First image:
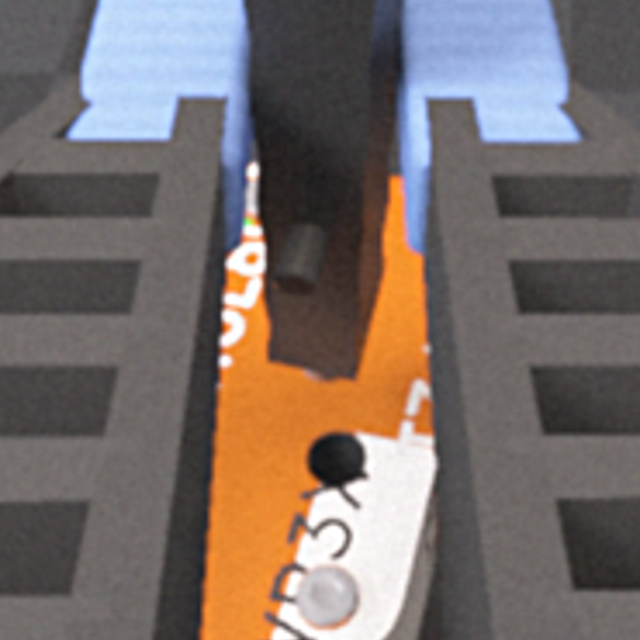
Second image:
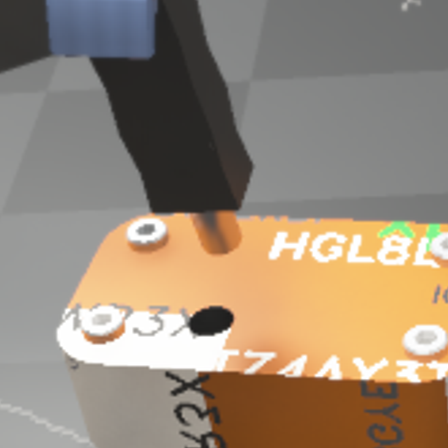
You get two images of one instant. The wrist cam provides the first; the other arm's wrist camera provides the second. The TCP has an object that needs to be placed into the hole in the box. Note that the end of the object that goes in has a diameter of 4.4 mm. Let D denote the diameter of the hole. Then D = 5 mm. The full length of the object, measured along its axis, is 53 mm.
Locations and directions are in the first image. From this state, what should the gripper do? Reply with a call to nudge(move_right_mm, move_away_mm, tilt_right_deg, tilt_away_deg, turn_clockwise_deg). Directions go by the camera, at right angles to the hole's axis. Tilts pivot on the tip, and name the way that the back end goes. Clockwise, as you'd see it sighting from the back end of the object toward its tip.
nudge(-0.4, -3.0, -4, 7, 0)
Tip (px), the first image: [326, 358]
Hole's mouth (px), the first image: [336, 458]
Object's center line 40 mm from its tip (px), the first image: [329, 27]
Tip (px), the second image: [222, 241]
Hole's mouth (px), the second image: [211, 321]
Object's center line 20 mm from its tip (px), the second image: [165, 88]
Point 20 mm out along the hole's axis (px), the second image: [176, 168]
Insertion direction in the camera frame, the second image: [0.07, 0.72, 0.69]
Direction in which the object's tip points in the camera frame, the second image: [0.17, 0.64, 0.75]
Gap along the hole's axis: 10 mm
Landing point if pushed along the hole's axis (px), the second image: [238, 317]
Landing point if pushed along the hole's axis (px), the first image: [336, 425]
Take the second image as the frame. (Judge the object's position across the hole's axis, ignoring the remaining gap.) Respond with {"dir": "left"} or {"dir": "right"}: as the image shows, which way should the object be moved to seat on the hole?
{"dir": "left"}
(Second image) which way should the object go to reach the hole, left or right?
left
